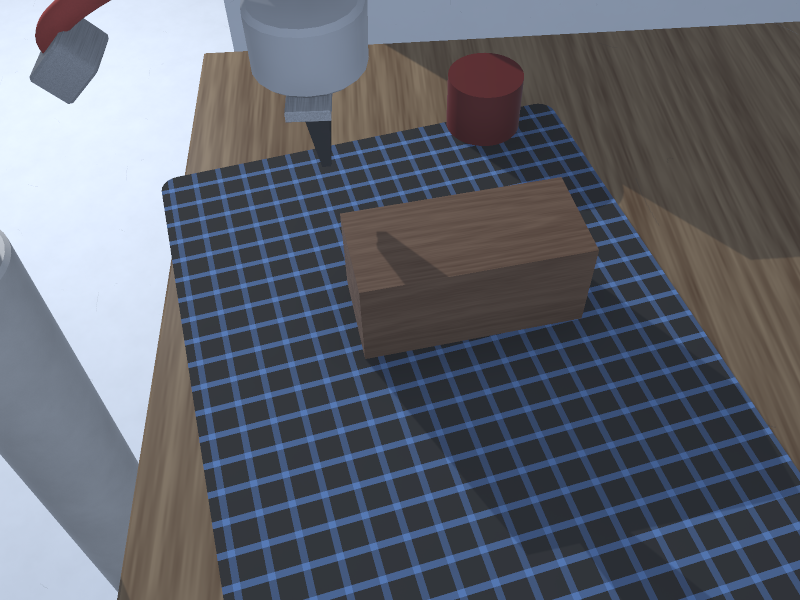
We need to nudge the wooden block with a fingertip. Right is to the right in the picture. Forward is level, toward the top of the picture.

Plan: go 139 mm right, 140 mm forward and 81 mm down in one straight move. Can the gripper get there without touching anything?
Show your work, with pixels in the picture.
Path of the gripper's tip: (326, 159) to (521, 119)
Height above the table: 88 mm to 7 mm
After 157 mm, a finger hits the cylinder at (484, 97).
Answer: No
